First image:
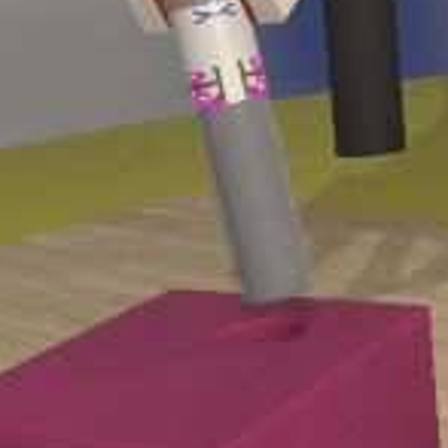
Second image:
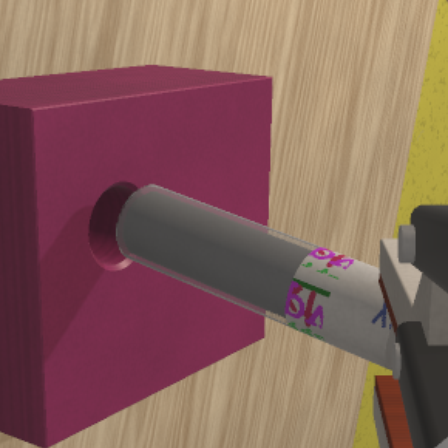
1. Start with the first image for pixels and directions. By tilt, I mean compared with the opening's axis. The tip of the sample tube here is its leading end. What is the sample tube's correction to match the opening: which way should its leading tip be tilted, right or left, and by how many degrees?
Left, 7.6 degrees

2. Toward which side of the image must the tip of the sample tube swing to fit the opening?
Left

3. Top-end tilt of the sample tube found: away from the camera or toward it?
The top end is tilted 4.7° away from the camera.

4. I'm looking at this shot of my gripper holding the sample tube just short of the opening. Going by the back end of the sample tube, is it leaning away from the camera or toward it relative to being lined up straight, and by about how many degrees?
Away from the camera, 4.7°

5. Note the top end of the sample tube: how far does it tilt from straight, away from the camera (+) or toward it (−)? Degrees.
4.7°

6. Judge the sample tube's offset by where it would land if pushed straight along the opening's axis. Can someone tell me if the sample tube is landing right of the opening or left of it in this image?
It's landing right of it.

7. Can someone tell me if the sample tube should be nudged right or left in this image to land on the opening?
It should be nudged left.

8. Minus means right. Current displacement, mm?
-4 mm
